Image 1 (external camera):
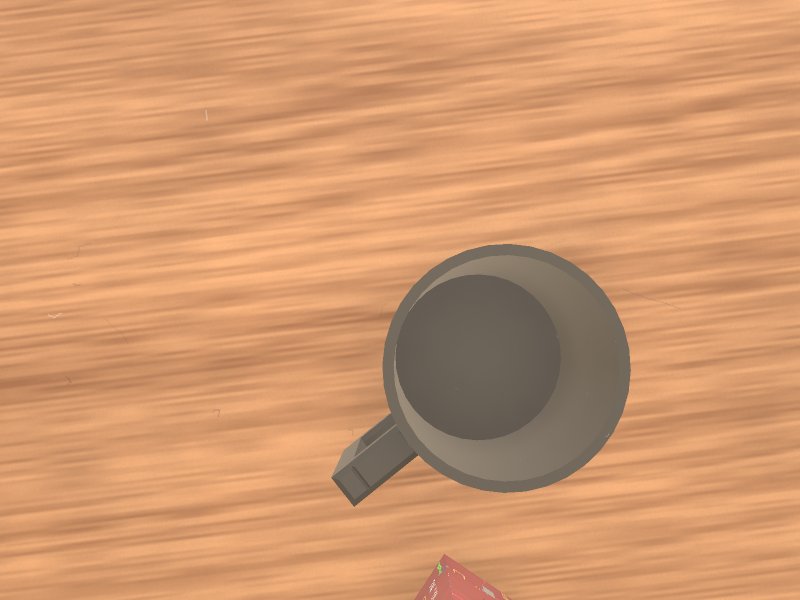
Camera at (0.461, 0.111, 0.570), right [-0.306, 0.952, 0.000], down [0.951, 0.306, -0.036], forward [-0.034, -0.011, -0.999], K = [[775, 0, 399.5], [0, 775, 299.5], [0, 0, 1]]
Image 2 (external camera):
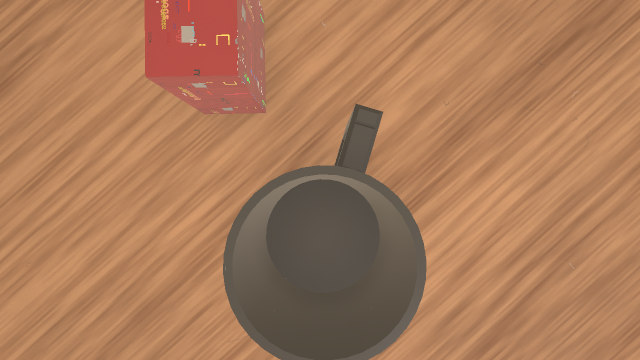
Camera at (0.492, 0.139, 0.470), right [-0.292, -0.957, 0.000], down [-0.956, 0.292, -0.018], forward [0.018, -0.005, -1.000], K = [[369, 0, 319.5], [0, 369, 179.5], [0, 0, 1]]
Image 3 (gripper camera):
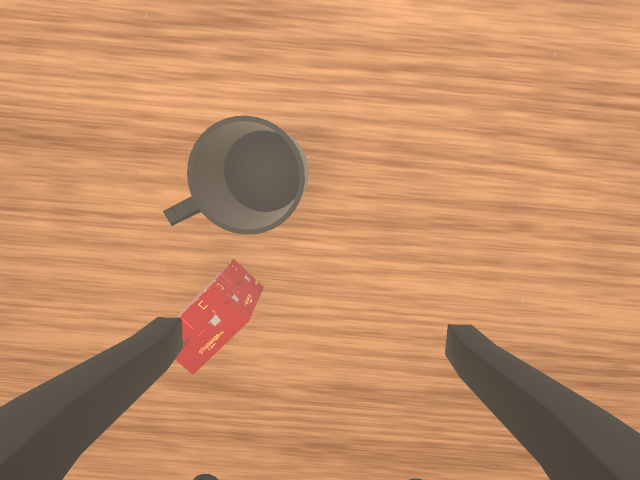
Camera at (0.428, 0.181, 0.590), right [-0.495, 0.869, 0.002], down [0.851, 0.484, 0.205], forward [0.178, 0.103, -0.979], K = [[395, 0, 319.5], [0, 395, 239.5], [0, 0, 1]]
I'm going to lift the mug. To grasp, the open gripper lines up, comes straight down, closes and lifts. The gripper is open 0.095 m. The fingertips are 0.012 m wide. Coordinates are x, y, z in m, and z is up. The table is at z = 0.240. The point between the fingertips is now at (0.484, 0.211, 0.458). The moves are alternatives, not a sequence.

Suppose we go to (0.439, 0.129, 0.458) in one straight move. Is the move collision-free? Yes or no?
Yes

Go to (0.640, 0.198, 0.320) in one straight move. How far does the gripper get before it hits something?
All the way

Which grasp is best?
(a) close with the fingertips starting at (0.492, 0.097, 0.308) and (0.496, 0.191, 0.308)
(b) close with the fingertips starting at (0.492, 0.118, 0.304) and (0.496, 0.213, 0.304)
(a)

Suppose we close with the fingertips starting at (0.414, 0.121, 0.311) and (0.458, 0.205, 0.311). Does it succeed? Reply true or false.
false

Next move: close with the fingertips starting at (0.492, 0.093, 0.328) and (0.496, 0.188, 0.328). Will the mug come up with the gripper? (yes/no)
no

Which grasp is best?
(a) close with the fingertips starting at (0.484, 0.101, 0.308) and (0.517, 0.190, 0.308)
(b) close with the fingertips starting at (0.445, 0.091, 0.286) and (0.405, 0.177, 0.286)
(a)
